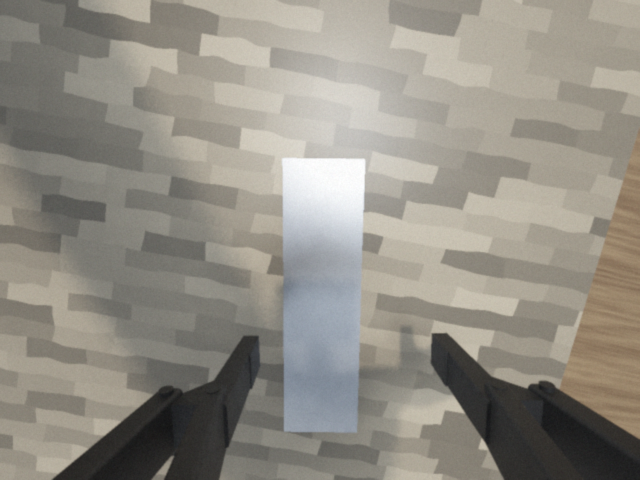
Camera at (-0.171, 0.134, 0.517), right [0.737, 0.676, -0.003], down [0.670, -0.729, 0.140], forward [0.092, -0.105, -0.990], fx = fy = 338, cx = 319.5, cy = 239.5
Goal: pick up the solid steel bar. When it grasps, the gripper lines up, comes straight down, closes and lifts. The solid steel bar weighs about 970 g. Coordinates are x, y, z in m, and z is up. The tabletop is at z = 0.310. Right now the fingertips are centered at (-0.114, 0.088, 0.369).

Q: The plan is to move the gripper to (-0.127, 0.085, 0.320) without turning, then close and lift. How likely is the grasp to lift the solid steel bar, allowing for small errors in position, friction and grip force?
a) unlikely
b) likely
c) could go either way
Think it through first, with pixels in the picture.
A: Open fingertips: (255, 302) and (385, 300)
Their height above the table: 0.010 m
Way in: clear.
The fingers overlap it by 0.007 m from their tips.
Width at the pads: 0.045 m
Once gripped, the pads press on it head-on.
Weight: about 970 g
Center of mass: (321, 299), 0.001 m horizontally from the middle of where it's gripped
The pads can hold that.
Answer: b

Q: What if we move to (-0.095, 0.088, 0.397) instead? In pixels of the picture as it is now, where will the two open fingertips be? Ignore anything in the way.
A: (284, 415) and (489, 413)

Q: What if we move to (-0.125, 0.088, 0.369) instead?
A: (242, 335) and (414, 333)

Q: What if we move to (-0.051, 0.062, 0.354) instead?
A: (322, 447) and (471, 445)

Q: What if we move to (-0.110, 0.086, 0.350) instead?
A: (270, 342) and (421, 340)
